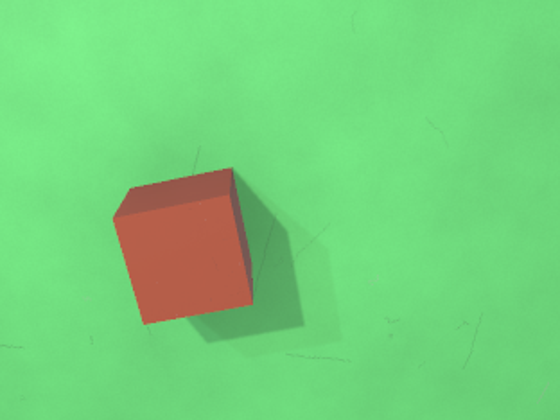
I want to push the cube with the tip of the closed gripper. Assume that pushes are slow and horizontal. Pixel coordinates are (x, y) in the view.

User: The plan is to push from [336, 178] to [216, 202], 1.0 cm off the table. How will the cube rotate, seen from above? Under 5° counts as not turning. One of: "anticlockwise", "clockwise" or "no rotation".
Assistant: anticlockwise
